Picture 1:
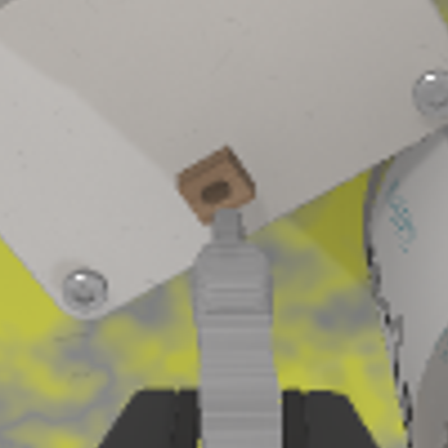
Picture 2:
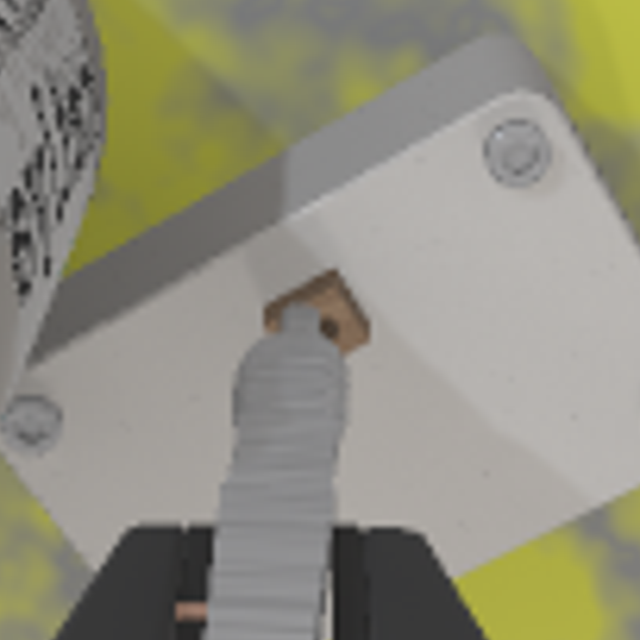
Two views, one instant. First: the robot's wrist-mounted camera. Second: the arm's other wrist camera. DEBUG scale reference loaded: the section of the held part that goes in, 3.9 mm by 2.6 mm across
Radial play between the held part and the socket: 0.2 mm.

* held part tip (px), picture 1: (227,216)
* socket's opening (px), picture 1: (216,193)
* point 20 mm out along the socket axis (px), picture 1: (214,268)
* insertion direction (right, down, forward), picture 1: [-0.02, -0.44, 0.90]
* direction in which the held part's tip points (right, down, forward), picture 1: [-0.05, -0.48, 0.88]
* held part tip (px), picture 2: (301,317)
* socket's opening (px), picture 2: (316,333)
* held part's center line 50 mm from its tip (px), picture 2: (266,605)
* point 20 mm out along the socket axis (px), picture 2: (315,435)
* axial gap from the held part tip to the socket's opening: 2 mm
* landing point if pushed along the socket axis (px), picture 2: (301,309)
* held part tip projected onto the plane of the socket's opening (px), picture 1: (227,210)

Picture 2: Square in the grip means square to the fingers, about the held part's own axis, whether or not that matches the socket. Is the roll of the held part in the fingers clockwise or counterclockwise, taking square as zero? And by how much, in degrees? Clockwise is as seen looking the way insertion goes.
Hard to tell from this view: probably between 20° clockwise and 21° counterclockwise. I'd look again from closer, or from another side.

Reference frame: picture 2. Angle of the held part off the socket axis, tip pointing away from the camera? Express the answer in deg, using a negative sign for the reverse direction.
+3

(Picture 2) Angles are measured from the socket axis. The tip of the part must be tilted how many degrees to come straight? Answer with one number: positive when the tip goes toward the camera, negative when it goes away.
+3°

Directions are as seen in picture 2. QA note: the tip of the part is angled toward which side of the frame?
Right

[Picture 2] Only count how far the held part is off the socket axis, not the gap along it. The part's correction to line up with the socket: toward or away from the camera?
Away

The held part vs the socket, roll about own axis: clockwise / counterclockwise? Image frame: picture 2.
clockwise
